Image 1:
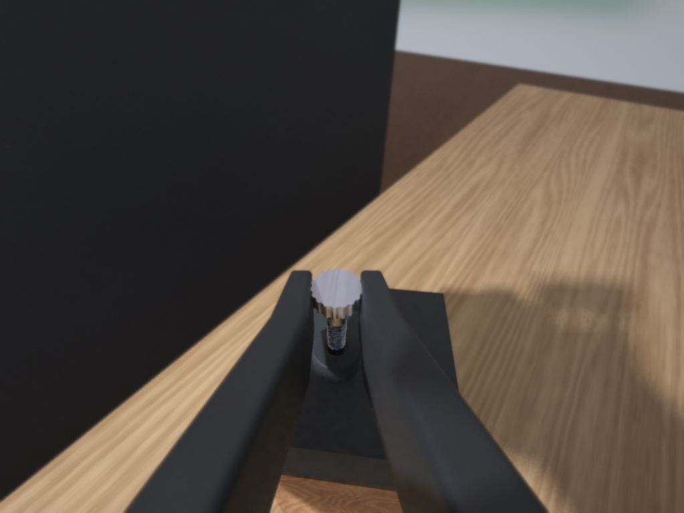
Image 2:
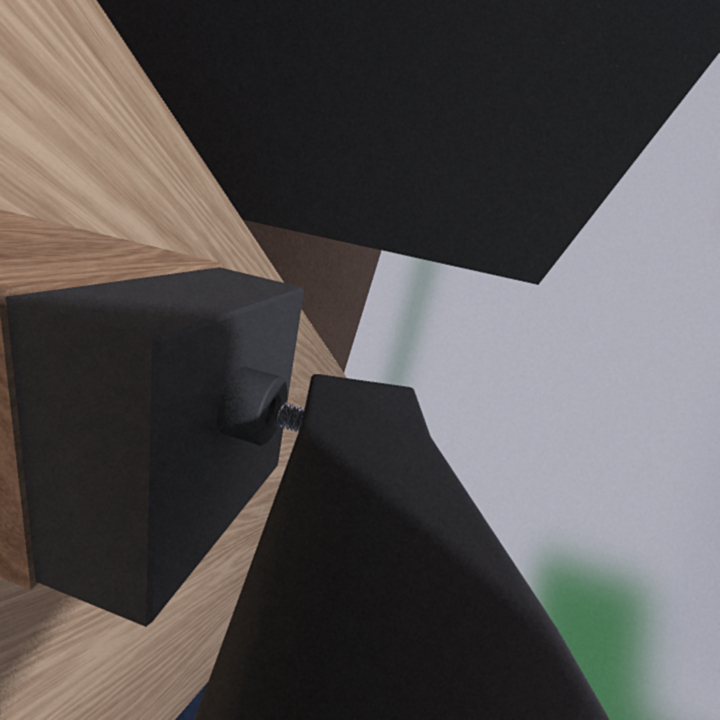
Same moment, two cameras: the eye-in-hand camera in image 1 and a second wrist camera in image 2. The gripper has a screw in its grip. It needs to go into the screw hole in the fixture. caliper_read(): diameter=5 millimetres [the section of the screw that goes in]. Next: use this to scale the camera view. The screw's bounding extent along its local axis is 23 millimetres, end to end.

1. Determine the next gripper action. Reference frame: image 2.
It's lined up and straight, so guide it straight in.
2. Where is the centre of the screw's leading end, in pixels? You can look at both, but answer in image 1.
(336, 342)
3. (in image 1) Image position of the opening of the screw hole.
(336, 346)
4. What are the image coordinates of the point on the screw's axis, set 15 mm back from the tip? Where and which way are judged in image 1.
(336, 308)
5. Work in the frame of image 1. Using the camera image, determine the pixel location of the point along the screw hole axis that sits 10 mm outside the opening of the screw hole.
(336, 324)
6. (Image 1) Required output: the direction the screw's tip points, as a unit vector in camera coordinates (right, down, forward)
[0.00, 0.73, 0.68]
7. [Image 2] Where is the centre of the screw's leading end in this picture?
(281, 414)
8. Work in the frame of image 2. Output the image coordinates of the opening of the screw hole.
(273, 411)
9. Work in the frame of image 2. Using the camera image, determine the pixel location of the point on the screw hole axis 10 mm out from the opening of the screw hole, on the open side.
(321, 426)
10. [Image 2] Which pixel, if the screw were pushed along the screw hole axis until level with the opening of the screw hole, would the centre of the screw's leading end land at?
(273, 411)
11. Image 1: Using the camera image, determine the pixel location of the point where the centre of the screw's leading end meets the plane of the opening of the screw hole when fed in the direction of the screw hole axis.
(336, 346)
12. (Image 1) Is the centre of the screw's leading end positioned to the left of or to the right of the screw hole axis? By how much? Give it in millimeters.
0.0 mm
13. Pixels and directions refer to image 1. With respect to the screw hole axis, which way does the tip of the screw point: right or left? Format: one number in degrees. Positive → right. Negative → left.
0
